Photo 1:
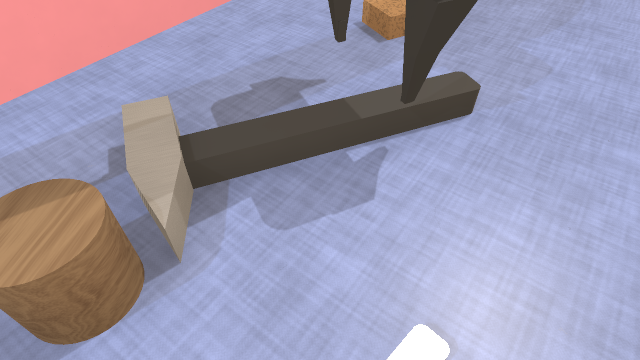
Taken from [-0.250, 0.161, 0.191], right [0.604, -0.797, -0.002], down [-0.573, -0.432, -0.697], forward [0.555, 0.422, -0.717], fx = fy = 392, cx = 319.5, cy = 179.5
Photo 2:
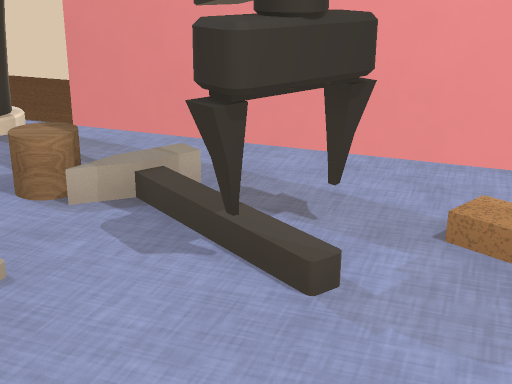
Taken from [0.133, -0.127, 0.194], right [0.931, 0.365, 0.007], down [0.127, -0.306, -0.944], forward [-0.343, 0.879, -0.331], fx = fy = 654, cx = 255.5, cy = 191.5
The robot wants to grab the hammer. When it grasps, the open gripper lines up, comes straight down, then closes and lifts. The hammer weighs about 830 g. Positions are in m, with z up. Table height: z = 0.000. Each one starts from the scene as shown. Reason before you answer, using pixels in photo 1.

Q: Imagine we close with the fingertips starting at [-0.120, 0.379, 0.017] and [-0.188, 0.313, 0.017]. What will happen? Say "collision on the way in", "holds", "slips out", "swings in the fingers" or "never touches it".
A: Open fingertips: [191, 115] and [173, 215]
Their height above the table: 0.017 m
Way in: a finger hits the hammer at [171, 200].
Answer: collision on the way in

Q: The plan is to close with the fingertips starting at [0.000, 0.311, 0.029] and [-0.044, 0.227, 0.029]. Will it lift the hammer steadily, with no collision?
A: Open fingertips: [358, 63] and [429, 130]
Their height above the table: 0.029 m
Way in: clear.
Between the pads: nothing. They close 0.005 m short of it.
Answer: No
